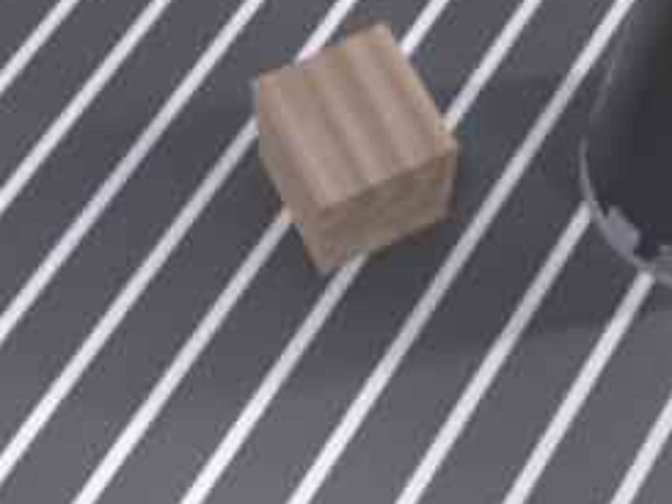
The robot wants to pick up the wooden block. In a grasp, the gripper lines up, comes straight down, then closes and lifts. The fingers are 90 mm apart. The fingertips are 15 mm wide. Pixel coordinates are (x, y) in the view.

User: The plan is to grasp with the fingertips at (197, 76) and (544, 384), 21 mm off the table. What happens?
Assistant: It's held firmly, and lifts cleanly.
